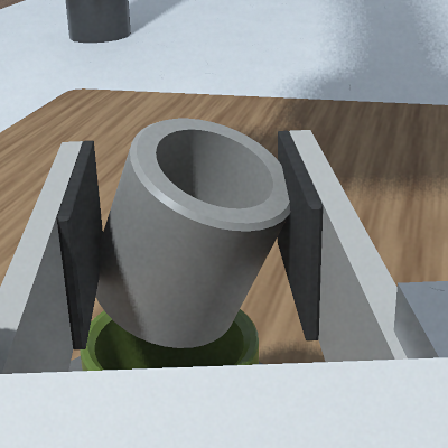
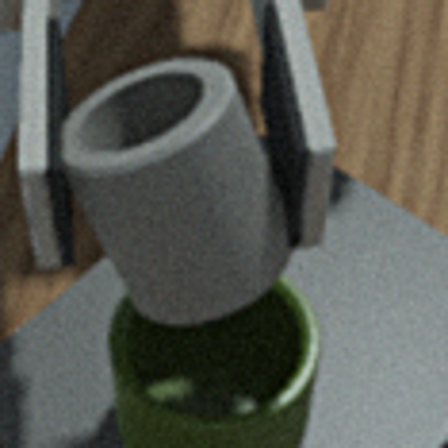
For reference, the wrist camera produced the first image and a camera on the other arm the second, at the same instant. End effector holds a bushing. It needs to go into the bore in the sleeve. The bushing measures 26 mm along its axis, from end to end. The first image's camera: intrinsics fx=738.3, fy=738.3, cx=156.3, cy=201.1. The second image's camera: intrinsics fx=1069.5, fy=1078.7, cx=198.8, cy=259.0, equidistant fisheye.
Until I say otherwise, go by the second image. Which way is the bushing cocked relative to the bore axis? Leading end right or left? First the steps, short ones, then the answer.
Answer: Leading end at (211, 260)
20 mm back along its center line: (158, 147)
If it were straight, that would be at (212, 161)
The difference has a component of 55.2 px left
At about 7.7 px/mm, that's 55.2 / 7.7 = 7.2 mm
Its rear end leans asin(7.2 / 20) = 21° that way, so its leading end points right
Final answer: Right
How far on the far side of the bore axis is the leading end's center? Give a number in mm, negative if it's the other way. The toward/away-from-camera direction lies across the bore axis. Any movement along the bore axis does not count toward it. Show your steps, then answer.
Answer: The second image: leading end at (211, 260), bore at (214, 334)
The first image: leading end at (164, 287), bore at (168, 336)
Let g be the gap along the axis, d the offset away from the second image's camera, and s the offset to the right in the second image
s ≈ -0.5 mm
In the second image it looks 10.4 mm out along the axis: 0.57 g + 0.82 d = 10.4
In the first image it looks 8.1 mm out along the axis: 0.82 g - 0.56 d + 0.09 s = 8.1
Solving: g = 12.6 mm, d = 3.9 mm
Final answer: +3.9
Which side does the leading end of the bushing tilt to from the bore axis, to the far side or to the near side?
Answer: Near side
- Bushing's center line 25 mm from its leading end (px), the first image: (212, 172)
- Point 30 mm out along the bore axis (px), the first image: (158, 181)
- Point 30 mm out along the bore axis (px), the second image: (215, 198)
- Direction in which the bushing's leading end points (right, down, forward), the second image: [0.36, 0.74, 0.57]
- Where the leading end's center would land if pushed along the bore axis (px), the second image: (211, 313)
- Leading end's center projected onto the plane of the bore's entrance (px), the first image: (168, 349)
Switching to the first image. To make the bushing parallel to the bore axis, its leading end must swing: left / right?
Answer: Right
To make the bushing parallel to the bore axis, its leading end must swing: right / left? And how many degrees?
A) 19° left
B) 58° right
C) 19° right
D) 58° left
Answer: C
